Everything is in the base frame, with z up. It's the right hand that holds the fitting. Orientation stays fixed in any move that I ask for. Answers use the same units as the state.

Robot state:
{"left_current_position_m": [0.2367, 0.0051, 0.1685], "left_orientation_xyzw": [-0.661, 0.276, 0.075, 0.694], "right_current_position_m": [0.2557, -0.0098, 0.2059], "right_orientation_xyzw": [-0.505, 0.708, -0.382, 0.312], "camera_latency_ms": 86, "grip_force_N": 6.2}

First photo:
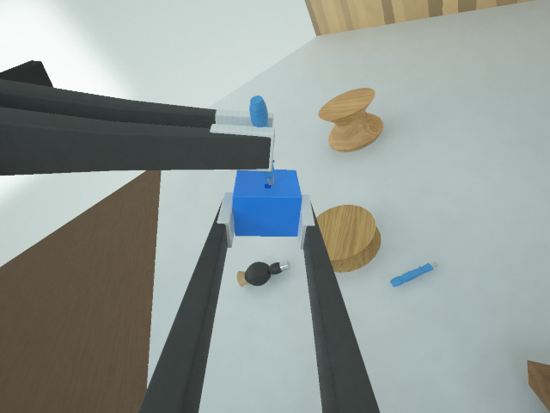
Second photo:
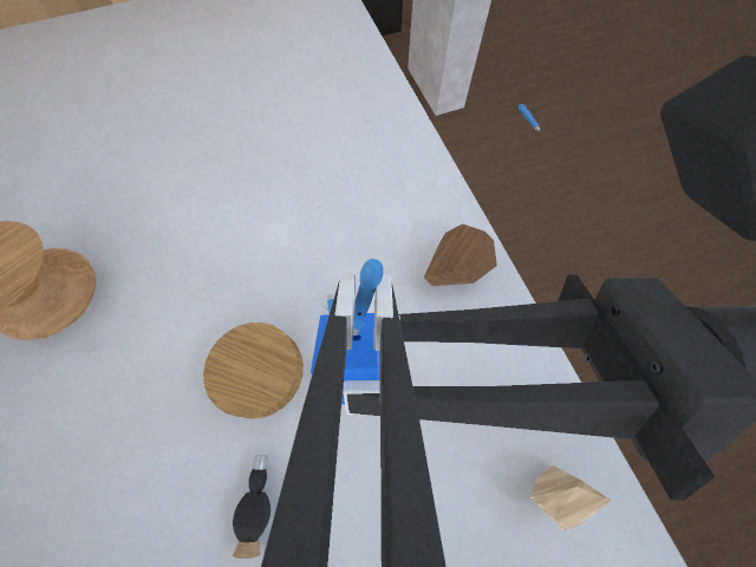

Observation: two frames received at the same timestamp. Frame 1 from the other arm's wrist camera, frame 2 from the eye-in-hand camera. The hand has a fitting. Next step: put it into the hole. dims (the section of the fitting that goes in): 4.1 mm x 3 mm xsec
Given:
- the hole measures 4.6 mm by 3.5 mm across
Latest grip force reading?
6.2 N
